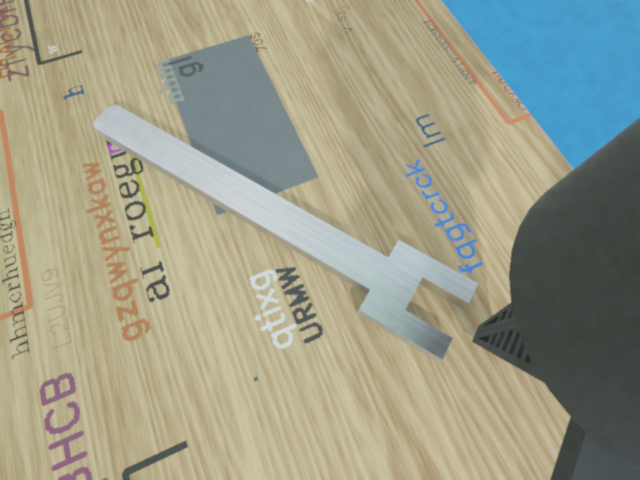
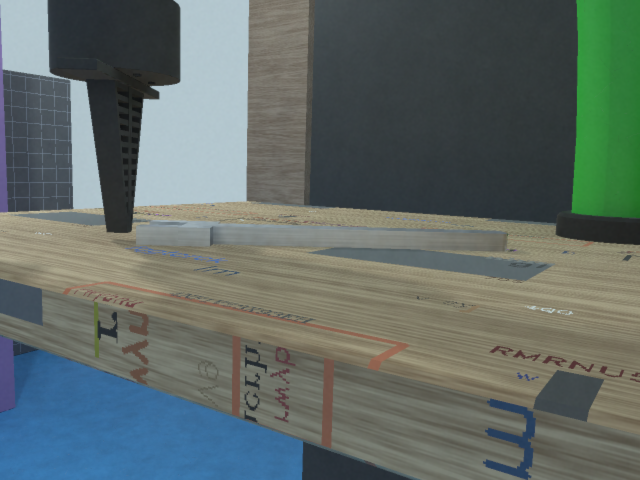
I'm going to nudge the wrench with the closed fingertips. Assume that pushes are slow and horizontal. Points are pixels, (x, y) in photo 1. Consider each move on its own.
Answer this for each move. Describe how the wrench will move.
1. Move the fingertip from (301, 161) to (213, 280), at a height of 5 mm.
It slides, and turns counterclockwise by about 30° (seen from above).
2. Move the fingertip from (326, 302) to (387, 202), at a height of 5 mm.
It slides, and turns counterclockwise by about 25° (seen from above).
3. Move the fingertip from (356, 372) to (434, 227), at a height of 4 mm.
It slides, and turns counterclockwise by about 30° (seen from above).
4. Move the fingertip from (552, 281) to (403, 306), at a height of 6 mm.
It slides, and turns clockwise by about 10° (seen from above).
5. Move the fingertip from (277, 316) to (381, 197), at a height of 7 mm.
It slides, and turns counterclockwise by about 25° (seen from above).
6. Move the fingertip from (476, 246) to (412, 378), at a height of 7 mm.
It slides, and turns clockwise by about 25° (seen from above).
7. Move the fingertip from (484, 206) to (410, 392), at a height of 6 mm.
It slides, and turns clockwise by about 25° (seen from above).
